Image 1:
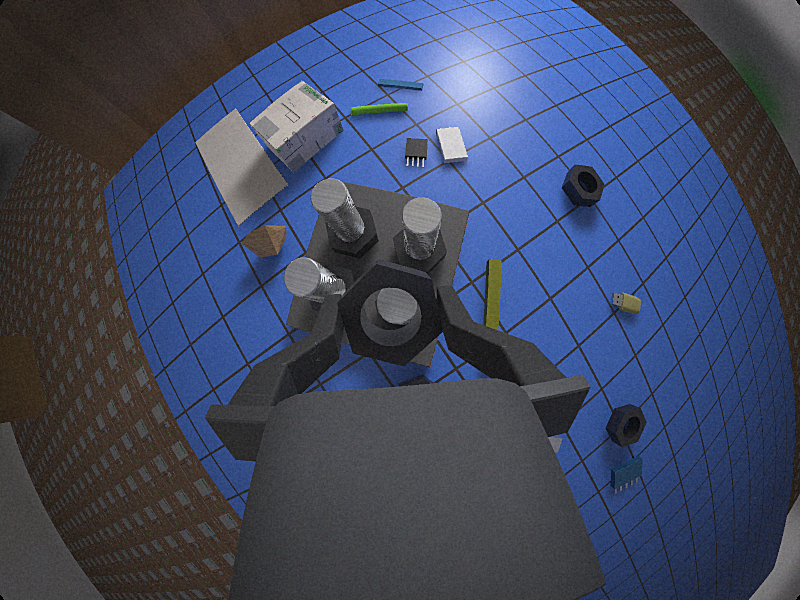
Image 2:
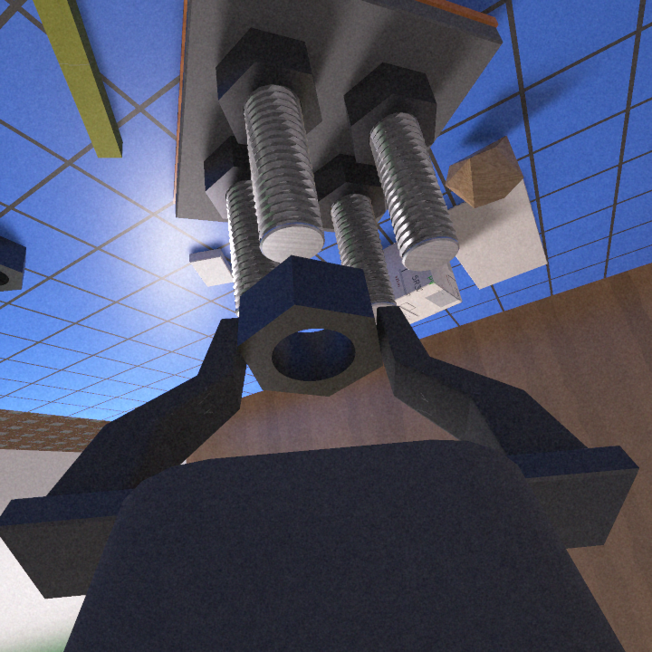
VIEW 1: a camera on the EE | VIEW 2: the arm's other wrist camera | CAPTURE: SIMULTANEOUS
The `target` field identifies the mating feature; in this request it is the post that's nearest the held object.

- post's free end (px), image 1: (397, 302)
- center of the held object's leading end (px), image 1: (390, 305)
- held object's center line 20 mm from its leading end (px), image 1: (390, 317)
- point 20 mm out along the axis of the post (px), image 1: (395, 299)
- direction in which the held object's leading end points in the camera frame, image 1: [-0.03, -0.23, 0.97]
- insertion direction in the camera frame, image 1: [0.04, 0.08, 1.00]
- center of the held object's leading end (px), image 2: (309, 307)
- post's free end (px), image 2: (293, 246)
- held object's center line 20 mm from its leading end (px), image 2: (313, 355)
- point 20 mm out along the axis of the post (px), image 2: (300, 295)
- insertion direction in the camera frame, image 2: [-0.16, -0.90, 0.40]
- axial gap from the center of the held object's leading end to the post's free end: 26.1 mm
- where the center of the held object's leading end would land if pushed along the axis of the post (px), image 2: (298, 240)
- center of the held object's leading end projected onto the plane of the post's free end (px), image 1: (394, 308)
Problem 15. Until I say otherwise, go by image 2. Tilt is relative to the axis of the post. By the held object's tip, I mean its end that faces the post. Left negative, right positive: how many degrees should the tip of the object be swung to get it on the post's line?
-3°
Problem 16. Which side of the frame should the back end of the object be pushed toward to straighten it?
Right
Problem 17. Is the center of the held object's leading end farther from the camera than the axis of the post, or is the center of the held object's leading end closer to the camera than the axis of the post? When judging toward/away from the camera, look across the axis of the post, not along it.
closer
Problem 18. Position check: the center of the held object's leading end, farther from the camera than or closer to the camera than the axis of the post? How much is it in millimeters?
closer, 2.9 mm
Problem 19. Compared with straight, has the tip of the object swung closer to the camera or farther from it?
farther
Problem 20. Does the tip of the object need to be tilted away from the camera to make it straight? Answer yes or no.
no
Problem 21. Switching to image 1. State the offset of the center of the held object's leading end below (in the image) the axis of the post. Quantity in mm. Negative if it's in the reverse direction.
3.1
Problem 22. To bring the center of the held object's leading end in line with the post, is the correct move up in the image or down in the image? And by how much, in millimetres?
up, 3.1 mm
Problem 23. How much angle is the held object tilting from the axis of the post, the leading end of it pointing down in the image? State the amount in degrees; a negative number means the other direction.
-18
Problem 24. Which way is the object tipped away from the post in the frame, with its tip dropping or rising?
rising
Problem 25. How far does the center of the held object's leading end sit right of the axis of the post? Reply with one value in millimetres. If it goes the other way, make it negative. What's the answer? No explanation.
-1.9
